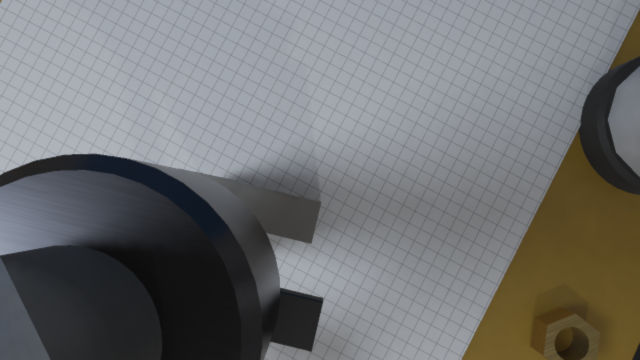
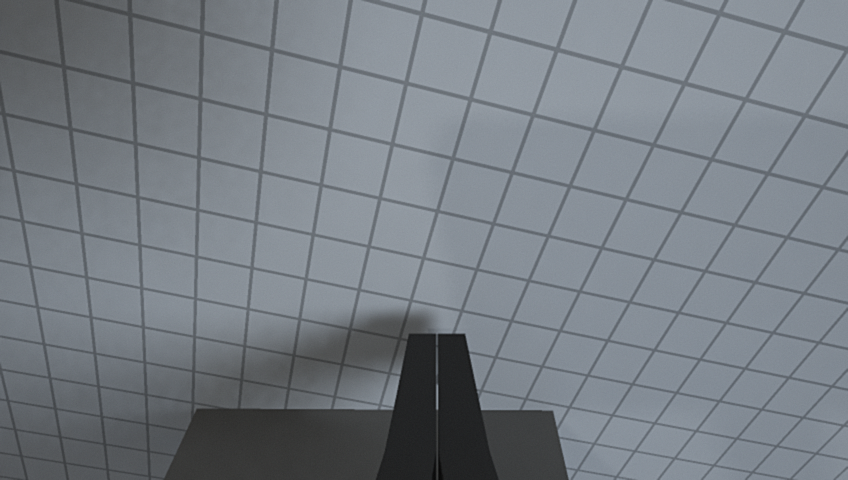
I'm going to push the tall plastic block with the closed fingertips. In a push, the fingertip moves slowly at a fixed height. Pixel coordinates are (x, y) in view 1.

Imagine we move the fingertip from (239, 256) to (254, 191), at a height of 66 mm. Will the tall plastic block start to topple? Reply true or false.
true
